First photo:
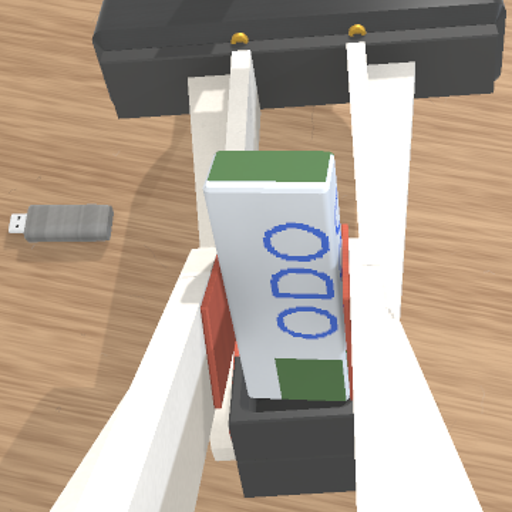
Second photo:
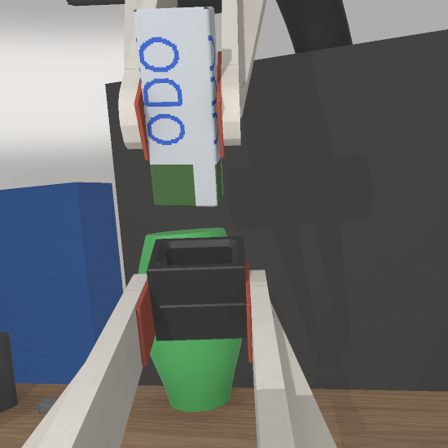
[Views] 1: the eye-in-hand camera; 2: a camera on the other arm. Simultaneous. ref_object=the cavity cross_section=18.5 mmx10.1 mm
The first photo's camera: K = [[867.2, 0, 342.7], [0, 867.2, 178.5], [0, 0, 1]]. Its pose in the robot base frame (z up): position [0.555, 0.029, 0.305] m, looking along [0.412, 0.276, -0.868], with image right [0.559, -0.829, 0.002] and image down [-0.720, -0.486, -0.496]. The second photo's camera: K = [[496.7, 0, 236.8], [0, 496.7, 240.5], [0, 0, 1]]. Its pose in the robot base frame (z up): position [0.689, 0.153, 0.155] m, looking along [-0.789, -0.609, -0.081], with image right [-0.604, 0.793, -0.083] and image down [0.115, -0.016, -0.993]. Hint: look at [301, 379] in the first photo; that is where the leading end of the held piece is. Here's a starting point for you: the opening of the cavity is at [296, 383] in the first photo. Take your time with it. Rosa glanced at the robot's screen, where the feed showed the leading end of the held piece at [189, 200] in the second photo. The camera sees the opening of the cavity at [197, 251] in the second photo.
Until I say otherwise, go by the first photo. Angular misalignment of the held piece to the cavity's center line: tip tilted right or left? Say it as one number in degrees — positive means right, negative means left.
1
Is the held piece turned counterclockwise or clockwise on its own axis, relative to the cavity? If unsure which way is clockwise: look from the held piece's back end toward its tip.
Clockwise
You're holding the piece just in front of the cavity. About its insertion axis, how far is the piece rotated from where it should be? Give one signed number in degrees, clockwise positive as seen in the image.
+7°
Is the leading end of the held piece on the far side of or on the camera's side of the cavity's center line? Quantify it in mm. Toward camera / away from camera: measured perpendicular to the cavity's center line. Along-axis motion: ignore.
Camera's side, 8.8 mm
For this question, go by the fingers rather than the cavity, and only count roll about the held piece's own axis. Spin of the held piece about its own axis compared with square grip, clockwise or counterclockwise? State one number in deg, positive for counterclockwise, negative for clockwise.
-7
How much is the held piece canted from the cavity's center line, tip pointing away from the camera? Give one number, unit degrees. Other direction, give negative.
4
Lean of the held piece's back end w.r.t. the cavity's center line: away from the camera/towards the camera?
Towards
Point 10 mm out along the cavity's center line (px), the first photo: [291, 347]
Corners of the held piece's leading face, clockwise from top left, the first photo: [258, 358], [350, 362], [346, 400], [250, 397]
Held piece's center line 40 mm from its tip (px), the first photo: [275, 210]
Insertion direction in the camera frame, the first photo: [0.06, 0.81, 0.59]
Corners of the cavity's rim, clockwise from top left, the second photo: [165, 243], [232, 241], [232, 260], [160, 262]
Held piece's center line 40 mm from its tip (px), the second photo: [177, 43]
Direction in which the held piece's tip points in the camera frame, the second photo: [0.03, 0.90, 0.42]
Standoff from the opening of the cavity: 11.1 mm
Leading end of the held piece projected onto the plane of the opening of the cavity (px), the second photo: [192, 236]
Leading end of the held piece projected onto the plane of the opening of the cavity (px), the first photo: [306, 419]
